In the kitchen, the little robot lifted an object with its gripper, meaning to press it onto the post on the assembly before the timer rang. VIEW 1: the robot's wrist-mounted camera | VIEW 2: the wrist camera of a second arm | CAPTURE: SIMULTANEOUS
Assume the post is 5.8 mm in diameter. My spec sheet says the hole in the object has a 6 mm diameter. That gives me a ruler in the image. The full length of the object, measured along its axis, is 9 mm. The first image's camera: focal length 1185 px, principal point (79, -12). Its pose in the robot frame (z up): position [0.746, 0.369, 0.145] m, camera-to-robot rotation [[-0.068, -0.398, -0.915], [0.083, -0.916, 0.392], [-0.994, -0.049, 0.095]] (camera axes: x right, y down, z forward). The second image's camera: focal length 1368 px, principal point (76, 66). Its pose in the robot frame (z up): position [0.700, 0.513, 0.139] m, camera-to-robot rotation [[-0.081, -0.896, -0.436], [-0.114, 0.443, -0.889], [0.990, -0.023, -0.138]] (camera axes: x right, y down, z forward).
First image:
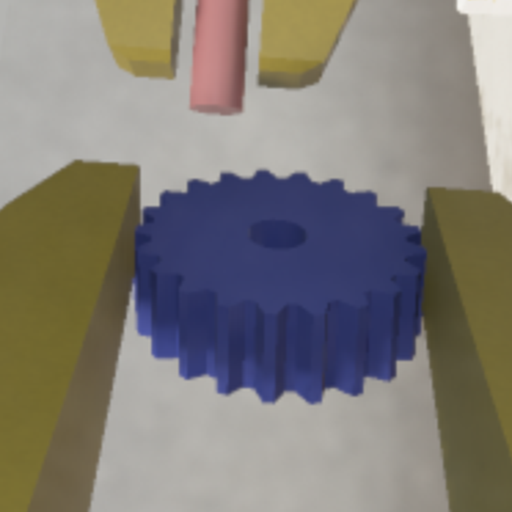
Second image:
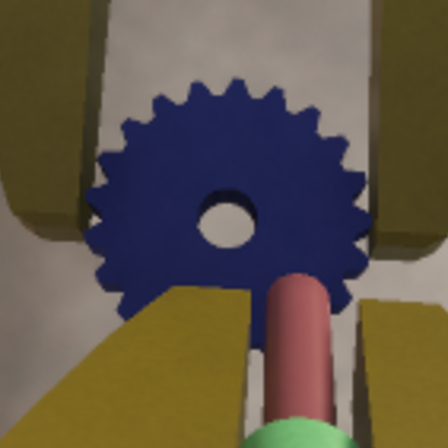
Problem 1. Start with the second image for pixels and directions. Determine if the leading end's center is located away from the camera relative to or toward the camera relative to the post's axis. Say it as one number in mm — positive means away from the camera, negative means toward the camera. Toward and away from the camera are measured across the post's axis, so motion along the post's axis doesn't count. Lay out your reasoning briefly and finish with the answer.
The second image: leading end at (227, 217), post at (297, 301)
The first image: leading end at (277, 234), post at (216, 110)
Let g be the gap along the axis, d the offset away from the second image's camera, and s the offset to the right in the second image
s ≈ -7.0 mm
In the second image it looks 8.3 mm out along the axis: 0.47 g - 0.88 d - 0.05 s = 8.3
In the first image it looks 12.0 mm out along the axis: 0.98 g + 0.18 d + 0.01 s = 12.0
Solving: g = 12.7 mm, d = -2.2 mm
Answer: -2.2
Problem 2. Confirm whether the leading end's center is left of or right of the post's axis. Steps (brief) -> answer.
Leading end at (227, 217), post at (297, 301)
Gap along the axis ≈ 12.7 mm
Pushed straight on, it lands at (221, 276)
Its miss has a component of 76.8 px left
Scale that way ≈ 10.95 px/mm
Offset = 76.8 / 10.95 = 7.0 mm
Answer: left
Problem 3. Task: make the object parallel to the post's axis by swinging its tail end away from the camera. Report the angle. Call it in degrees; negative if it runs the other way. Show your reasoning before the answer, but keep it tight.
Leading end at (227, 217)
10 mm back along its center line: (226, 231)
If it were straight, that would be at (231, 178)
The difference has a component of 47.1 px away from the camera
At about 8.47 px/mm, that's 47.1 / 8.47 = 5.6 mm
Its tail end leans asin(5.6 / 10) = 34° that way, so its leading end points toward the camera
Answer: -34
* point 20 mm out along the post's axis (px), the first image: (204, 302)
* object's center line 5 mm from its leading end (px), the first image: (275, 277)
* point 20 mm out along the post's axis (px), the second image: (296, 210)
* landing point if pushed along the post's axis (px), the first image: (283, 110)
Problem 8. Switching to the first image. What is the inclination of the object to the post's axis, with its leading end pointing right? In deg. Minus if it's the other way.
-2
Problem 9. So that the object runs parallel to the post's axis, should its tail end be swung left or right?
left
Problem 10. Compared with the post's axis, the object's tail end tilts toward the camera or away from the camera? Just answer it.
away
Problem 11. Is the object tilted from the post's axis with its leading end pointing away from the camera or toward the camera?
toward
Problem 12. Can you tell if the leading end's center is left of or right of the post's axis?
right
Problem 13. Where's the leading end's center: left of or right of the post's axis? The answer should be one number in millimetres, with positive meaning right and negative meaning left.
7.0
